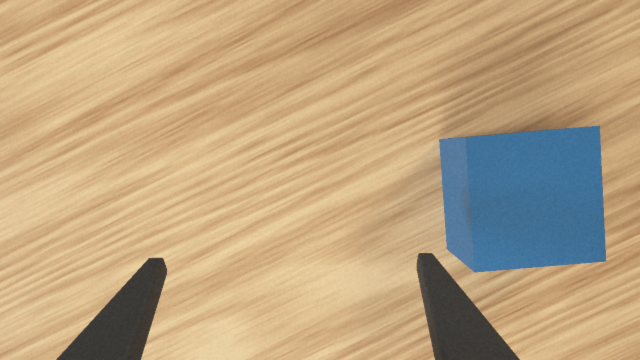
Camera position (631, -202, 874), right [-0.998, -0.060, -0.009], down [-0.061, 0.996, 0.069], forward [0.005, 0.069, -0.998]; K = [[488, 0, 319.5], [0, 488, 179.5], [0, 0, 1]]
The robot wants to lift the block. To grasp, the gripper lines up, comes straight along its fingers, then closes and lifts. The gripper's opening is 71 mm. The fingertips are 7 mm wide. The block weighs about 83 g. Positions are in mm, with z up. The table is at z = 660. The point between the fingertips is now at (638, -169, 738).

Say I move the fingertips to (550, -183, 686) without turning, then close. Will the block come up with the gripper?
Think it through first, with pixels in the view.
Open fingertips: (437, 210) and (622, 207)
Their height above the table: 26 mm
Way in: clear.
The fingers overlap it by 19 mm from their tips.
Width at the pads: 47 mm
Once gripped, the pads press on it about 5° from head-on.
Weight: about 83 g
Center of mass: (514, 194)
The pads can hold that.
Answer: Yes.

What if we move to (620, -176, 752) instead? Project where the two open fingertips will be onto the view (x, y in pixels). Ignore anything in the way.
(219, 256) and (499, 252)

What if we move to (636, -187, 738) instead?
(175, 201) and (428, 197)
